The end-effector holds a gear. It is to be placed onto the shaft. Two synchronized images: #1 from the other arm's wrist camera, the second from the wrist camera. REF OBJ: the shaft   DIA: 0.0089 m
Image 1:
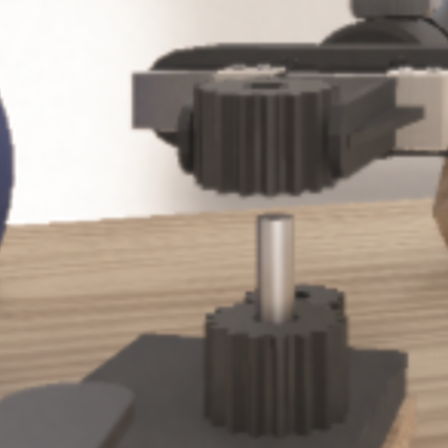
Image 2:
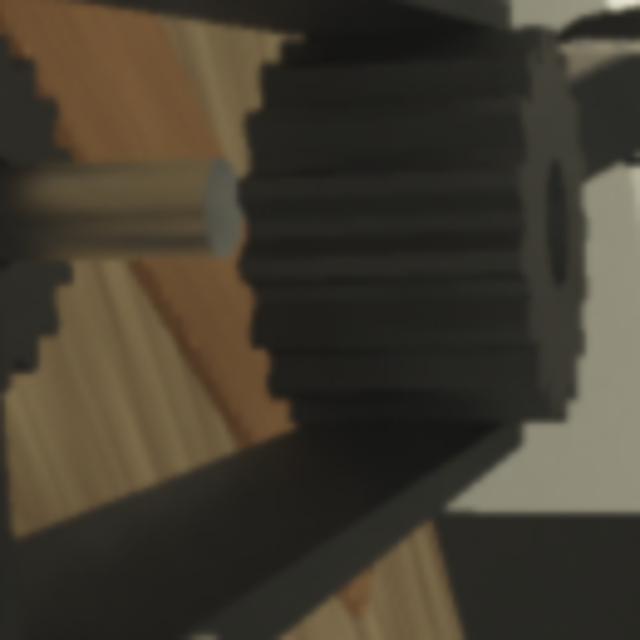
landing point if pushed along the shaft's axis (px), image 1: (266, 215)

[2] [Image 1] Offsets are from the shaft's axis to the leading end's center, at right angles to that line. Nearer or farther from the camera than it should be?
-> farther

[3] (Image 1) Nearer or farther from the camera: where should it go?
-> nearer
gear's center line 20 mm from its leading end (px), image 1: (266, 96)

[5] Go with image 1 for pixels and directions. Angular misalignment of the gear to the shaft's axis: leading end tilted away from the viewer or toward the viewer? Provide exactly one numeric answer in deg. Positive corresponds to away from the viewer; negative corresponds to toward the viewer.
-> 2.8

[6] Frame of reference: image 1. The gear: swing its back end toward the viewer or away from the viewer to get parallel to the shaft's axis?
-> away
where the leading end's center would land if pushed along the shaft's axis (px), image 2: (219, 234)
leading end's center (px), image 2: (301, 232)
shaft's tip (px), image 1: (275, 216)
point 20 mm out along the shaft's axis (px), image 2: (438, 202)
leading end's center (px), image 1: (266, 182)
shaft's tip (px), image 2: (223, 207)

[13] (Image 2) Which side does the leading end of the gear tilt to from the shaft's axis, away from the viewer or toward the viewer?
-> toward
